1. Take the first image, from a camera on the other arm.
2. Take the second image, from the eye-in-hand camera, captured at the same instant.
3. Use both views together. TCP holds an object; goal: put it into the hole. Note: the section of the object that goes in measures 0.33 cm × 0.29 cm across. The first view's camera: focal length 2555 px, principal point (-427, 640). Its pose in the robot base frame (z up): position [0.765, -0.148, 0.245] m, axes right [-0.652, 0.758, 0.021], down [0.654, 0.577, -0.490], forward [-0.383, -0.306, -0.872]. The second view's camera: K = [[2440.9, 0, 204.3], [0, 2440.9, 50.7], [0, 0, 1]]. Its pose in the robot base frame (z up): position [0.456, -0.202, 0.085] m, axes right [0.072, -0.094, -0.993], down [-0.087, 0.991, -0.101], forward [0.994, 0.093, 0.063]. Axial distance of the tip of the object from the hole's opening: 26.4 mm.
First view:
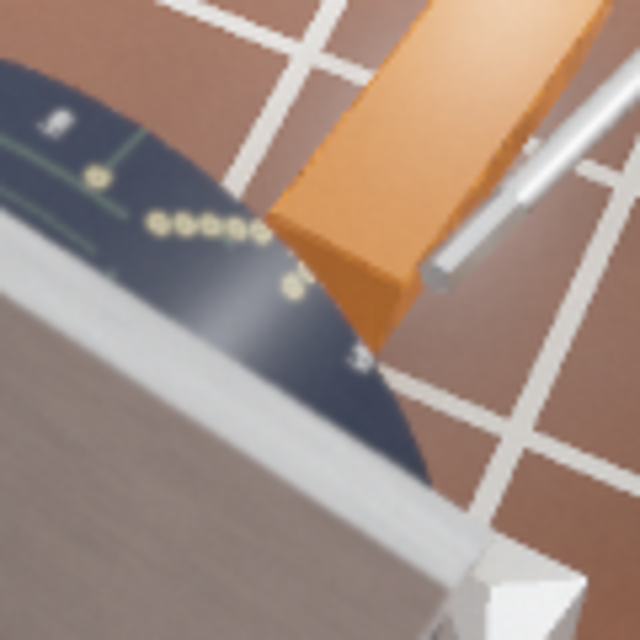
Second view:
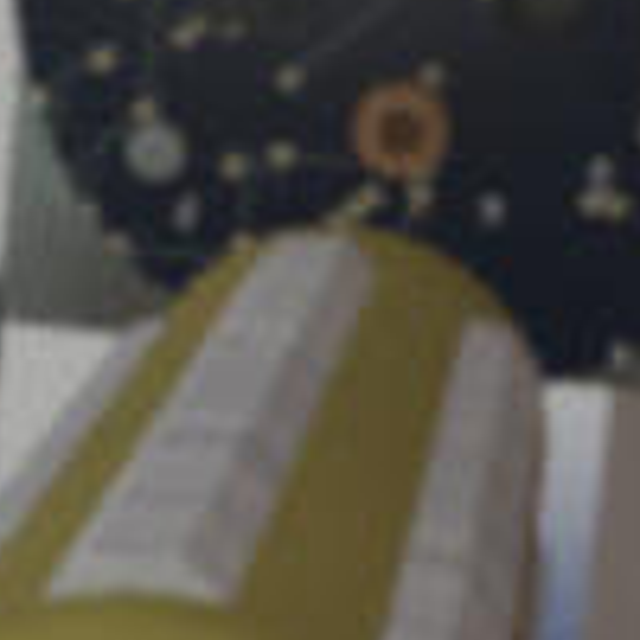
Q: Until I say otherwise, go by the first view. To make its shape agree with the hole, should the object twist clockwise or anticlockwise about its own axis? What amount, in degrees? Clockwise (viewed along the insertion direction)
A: Hard to tell from this view: probably between 19° clockwise and 17° anticlockwise. A closer look or another angle would help.
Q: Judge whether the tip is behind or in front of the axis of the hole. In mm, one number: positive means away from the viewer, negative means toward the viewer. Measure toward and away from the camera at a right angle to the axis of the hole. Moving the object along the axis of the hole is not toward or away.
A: 0.6
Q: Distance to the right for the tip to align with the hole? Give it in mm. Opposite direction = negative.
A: -3.8
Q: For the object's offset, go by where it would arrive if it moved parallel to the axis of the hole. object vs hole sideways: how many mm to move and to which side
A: 3.8 mm, left
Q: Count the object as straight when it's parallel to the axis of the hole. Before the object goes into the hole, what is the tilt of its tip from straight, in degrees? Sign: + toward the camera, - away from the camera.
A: -6°
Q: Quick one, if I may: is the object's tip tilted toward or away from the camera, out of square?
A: Away
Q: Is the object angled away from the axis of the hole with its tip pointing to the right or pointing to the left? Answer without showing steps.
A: left
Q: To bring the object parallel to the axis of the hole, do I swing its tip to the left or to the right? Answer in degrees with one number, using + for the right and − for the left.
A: 3
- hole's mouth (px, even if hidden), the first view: (219, 448)
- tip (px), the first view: (434, 279)
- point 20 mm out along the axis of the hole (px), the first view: (358, 292)
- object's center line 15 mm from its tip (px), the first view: (545, 168)
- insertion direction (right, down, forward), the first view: [-0.65, 0.65, -0.38]
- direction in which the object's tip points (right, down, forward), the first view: [-0.71, 0.65, -0.27]
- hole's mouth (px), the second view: (400, 132)
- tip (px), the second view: (416, 234)
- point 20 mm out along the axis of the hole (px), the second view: (402, 166)
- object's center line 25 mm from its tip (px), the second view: (377, 331)
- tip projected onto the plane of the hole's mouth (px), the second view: (411, 179)
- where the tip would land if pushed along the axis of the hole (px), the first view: (255, 483)
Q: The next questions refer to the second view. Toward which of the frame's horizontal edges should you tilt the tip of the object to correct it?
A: Toward the bottom edge
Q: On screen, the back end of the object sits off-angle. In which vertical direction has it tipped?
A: Down
